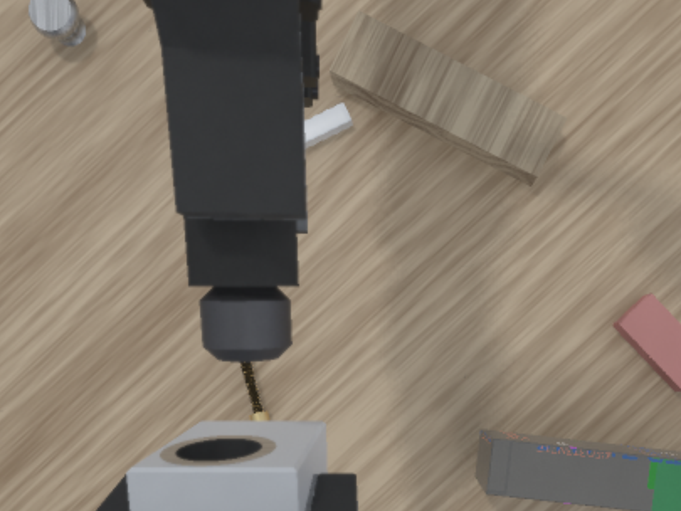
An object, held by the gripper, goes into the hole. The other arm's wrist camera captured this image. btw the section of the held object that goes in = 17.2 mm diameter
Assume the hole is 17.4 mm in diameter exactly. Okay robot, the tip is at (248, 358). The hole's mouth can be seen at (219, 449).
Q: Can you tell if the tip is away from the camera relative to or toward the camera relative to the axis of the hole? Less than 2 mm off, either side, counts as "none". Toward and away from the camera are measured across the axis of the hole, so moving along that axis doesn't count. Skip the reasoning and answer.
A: Toward

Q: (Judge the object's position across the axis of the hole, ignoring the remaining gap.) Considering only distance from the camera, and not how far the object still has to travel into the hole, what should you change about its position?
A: Move it farther from the camera

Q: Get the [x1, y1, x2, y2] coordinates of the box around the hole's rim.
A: [175, 438, 261, 461]

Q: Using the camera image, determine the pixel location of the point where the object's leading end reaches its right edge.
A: (279, 356)

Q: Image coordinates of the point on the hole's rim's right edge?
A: (262, 446)

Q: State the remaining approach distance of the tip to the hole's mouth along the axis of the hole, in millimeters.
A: 20 mm

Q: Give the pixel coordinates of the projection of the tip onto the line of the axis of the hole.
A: (213, 356)

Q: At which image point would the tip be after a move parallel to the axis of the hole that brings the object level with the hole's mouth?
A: (253, 452)
